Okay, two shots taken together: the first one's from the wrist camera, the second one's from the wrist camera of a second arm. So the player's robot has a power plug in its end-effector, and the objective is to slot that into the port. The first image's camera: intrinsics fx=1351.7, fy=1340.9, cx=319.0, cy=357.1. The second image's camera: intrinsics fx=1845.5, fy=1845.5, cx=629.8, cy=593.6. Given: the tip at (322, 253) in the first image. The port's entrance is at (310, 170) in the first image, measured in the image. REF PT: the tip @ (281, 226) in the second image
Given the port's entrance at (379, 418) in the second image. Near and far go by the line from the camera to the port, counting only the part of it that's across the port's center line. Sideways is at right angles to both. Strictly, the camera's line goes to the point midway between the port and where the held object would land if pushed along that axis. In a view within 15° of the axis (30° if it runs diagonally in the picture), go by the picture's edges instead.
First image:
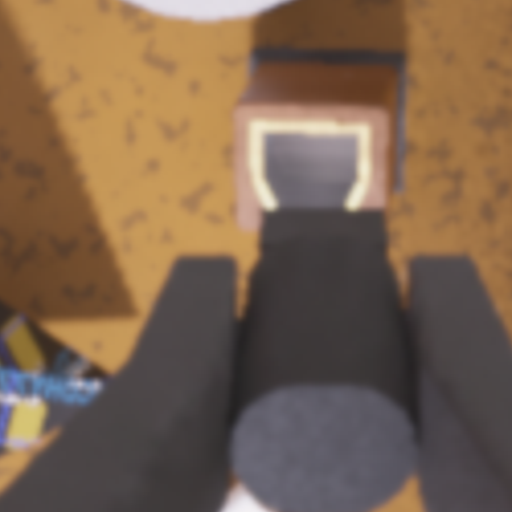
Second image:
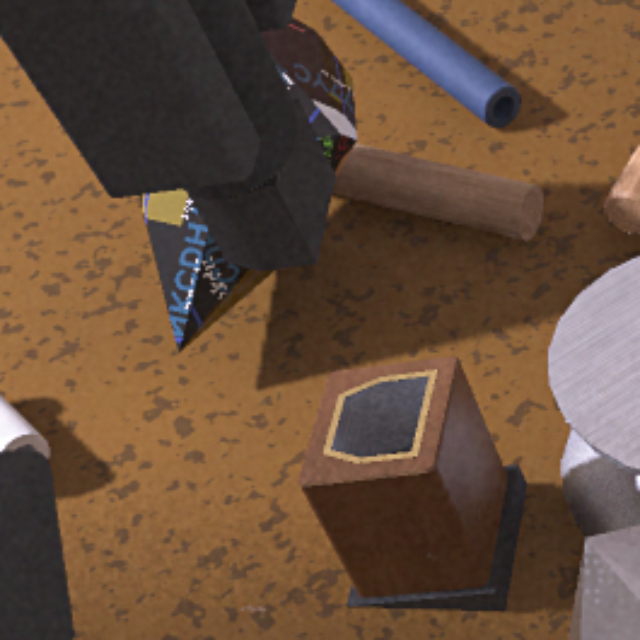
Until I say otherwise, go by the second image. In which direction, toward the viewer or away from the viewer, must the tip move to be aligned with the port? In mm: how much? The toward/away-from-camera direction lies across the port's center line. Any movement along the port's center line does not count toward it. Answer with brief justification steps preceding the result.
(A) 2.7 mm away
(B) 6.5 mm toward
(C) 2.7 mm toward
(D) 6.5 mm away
The second image: tip at (281, 226), port at (379, 418)
The first image: tip at (322, 253), port at (310, 170)
Let g be the gap along the axis, d the offset away from the second image's camera, and s the offset to the right in the second image
s ≈ -0.8 mm
In the second image it looks 27.0 mm out along the axis: 0.78 g + 0.62 d = 27.0
In the first image it looks 5.1 mm across the axis (right is positive): -0.69 d - 0.73 s = 5.1
Solving: g = 39.8 mm, d = -6.5 mm
=> D
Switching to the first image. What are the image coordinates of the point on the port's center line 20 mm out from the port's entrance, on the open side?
(294, 215)
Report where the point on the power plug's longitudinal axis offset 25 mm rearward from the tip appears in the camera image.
(323, 333)
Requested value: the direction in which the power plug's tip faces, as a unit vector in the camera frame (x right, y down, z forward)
[0.00, -0.42, 0.91]
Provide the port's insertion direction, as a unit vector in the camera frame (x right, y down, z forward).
[0.11, -0.44, 0.89]
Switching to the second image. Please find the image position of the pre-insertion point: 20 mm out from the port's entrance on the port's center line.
(329, 314)
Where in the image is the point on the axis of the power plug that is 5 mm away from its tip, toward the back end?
(265, 198)
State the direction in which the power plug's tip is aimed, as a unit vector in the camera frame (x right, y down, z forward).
[0.23, 0.56, 0.80]
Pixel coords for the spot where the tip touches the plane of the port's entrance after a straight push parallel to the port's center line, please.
(386, 446)
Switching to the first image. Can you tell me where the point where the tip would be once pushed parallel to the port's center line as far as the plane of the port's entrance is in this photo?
(350, 158)
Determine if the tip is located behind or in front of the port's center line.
In front
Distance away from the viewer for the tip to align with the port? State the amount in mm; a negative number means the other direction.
4.0
